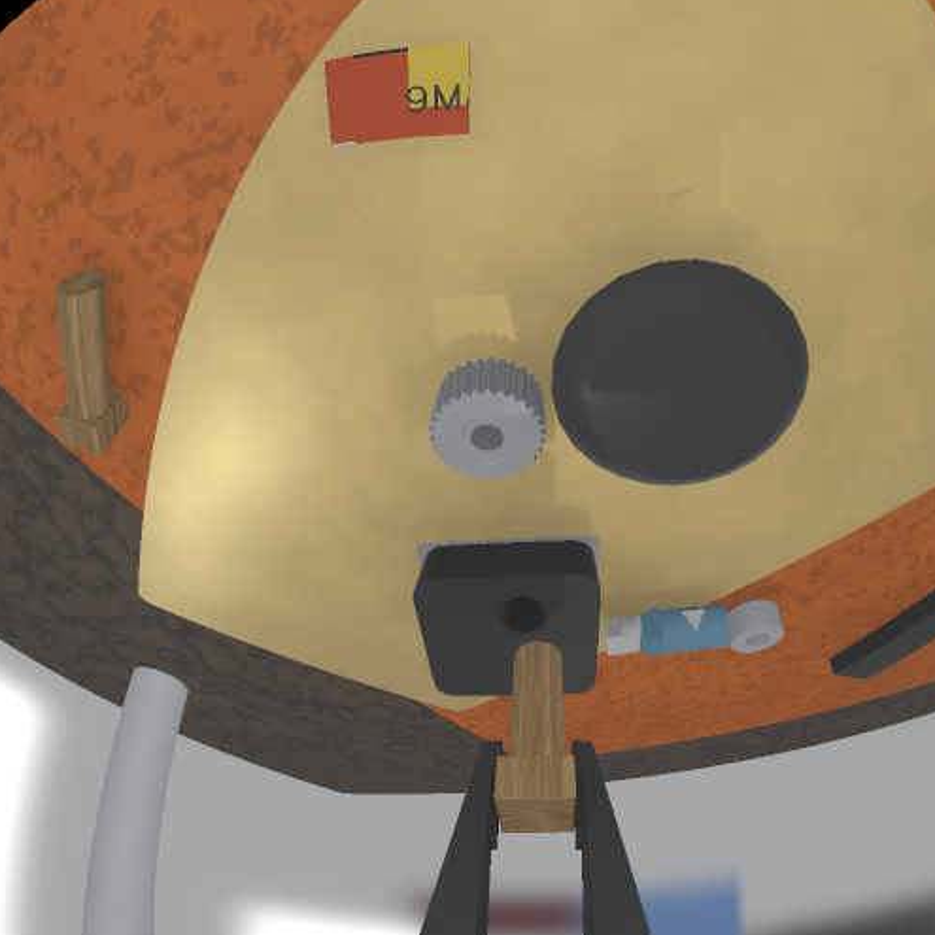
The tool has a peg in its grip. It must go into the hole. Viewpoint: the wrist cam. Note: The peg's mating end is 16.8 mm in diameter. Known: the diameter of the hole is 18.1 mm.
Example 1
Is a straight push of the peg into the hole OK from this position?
No. Shift the peg 6 mm left. Then guide it straight in.

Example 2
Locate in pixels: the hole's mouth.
(523, 616)

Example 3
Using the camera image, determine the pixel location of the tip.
(538, 659)

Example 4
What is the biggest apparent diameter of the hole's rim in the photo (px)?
46 px

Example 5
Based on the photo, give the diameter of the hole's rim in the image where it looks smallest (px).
36 px

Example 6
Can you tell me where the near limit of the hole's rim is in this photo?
(523, 597)

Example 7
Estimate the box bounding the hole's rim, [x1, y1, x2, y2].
[500, 597, 546, 633]

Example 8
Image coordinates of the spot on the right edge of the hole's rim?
(546, 616)

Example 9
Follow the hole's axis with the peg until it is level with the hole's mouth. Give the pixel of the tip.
(537, 617)

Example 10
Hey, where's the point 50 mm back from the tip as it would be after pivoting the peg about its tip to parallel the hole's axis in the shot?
(537, 779)

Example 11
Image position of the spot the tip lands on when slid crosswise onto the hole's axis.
(522, 657)
